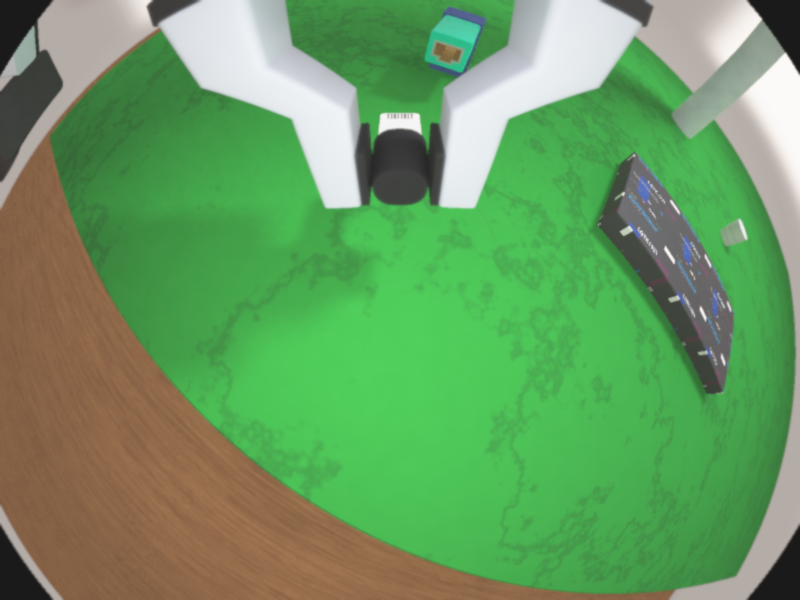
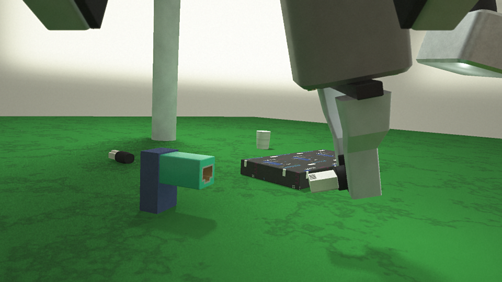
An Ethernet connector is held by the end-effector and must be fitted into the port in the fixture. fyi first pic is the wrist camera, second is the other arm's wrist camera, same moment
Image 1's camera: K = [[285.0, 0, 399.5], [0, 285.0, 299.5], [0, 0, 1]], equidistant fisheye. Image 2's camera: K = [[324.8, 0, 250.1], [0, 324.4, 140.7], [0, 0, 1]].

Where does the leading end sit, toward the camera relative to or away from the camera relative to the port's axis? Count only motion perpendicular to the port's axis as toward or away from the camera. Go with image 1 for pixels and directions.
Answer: toward
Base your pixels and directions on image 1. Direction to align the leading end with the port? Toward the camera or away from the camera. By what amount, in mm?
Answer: away, 2.7 mm
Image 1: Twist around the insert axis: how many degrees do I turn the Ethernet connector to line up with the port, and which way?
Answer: 10°, clockwise
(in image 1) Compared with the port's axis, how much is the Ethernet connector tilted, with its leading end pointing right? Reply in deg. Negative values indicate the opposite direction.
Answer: -13
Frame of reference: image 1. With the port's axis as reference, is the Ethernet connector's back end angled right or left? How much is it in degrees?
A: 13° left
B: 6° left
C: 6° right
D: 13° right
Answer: D
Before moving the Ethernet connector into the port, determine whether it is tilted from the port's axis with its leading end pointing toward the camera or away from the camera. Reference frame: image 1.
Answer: away
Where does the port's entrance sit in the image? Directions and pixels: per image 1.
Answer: x=447, y=51
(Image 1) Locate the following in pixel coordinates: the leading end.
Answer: x=399, y=122
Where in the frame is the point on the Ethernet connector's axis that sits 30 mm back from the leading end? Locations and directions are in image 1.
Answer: x=399, y=180
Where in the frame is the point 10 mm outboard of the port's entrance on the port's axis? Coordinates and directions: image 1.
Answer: x=442, y=59
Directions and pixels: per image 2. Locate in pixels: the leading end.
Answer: x=309, y=182
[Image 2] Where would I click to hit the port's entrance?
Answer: x=207, y=172
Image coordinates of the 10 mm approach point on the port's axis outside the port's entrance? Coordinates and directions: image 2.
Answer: x=221, y=174
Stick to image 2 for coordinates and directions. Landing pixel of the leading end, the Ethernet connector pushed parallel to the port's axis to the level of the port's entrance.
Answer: x=206, y=168
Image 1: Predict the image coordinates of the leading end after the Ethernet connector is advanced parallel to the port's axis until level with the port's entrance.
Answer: x=445, y=45
